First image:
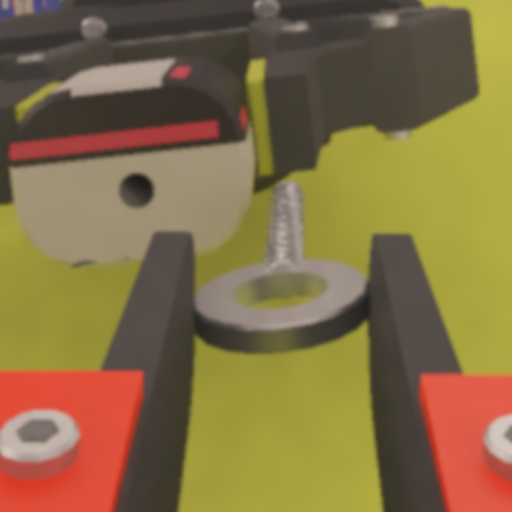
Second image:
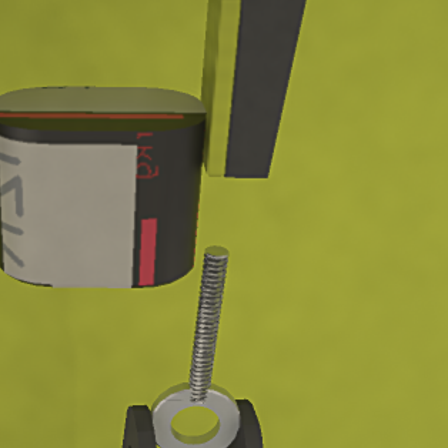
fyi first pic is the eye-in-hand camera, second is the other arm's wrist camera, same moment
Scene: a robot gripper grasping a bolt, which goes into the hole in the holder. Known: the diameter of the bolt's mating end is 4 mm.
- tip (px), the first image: [288, 196]
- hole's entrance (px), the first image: [136, 190]
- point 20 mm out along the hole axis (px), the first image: [111, 235]
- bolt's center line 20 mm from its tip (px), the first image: [284, 250]
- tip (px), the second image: [216, 250]
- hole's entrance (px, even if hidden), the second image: [100, 250]
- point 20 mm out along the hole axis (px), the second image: [98, 360]
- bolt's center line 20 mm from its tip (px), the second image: [203, 356]
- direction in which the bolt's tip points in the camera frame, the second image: [0.03, -0.84, -0.55]
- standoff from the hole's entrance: 0.1 cm
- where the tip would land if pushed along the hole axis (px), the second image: [217, 245]
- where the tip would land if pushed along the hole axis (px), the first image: [287, 194]
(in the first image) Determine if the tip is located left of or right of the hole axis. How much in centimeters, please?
1.8 cm right
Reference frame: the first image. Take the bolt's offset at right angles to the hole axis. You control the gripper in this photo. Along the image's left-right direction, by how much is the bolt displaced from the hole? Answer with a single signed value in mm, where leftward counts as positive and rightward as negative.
-18 mm
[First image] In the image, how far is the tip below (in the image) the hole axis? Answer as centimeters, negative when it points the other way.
0.0
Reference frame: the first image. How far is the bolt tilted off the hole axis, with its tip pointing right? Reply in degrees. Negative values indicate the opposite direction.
1
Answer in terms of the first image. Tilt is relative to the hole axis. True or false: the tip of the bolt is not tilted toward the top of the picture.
False
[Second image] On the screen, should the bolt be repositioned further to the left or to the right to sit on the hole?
It should be repositioned further to the left.
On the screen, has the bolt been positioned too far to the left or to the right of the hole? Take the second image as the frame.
It has been positioned too far to the right.
